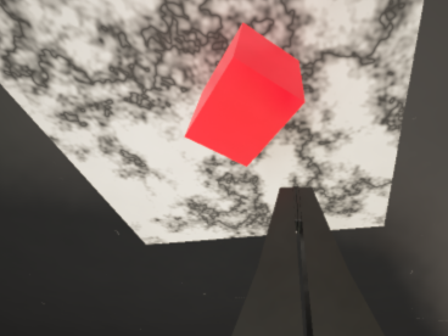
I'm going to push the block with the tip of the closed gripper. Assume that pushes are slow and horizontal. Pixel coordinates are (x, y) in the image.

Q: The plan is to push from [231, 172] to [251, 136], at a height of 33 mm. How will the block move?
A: It slides, and turns counterclockwise by about 15° (seen from above).
